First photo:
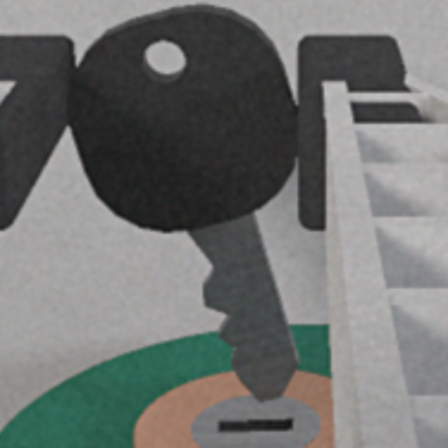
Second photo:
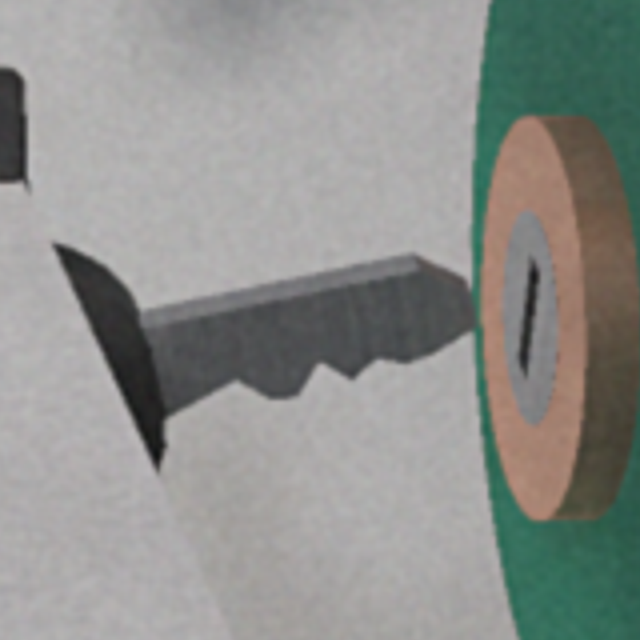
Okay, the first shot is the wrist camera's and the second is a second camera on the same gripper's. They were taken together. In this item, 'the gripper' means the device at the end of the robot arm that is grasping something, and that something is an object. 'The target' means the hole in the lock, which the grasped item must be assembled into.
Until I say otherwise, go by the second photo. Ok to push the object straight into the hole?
No. Swing the object's rear end 11° toward the top of the picture and 7° to the near side, pivoting on its tip. Shift the object 1 mm toward the bottom of the picture and 2 mm to the far side. Then slide it straight in.
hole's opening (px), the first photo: [255, 426]
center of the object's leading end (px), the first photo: [270, 395]
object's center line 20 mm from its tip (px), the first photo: [216, 220]
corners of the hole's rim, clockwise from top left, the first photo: [218, 421], [293, 418], [293, 430], [217, 433]
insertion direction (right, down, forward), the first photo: [0.04, 0.96, 0.28]
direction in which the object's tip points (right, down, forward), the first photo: [0.27, 0.93, 0.26]
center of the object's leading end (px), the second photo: [472, 302]
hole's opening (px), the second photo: [529, 317]
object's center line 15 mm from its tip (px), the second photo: [236, 352]
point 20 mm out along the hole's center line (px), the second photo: [215, 322]
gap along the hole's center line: 4 mm
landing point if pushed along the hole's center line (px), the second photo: [536, 301]
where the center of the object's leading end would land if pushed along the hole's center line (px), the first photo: [272, 430]
